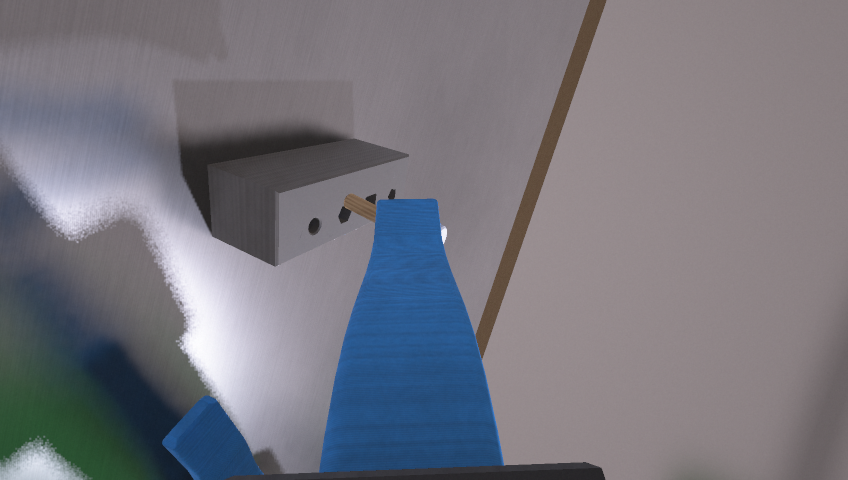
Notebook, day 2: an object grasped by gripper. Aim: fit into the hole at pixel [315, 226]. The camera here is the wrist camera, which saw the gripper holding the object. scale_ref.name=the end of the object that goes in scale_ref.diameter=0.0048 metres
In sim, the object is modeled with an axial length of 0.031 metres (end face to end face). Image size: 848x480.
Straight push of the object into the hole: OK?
Not yet. Swing the object's rear end 6° toward the top of the picture and 5° toward the viewer, pivoting on its tip. Move the object 11.2 mm toward the bottom of the picture and 4.8 mm away from the viewer. Then guide it straight in.
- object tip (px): (347, 199)
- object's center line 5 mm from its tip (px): (361, 206)
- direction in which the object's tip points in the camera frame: [-0.85, -0.43, 0.30]
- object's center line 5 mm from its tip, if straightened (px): (361, 204)
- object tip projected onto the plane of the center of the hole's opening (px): (319, 189)
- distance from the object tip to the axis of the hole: 12.2 mm
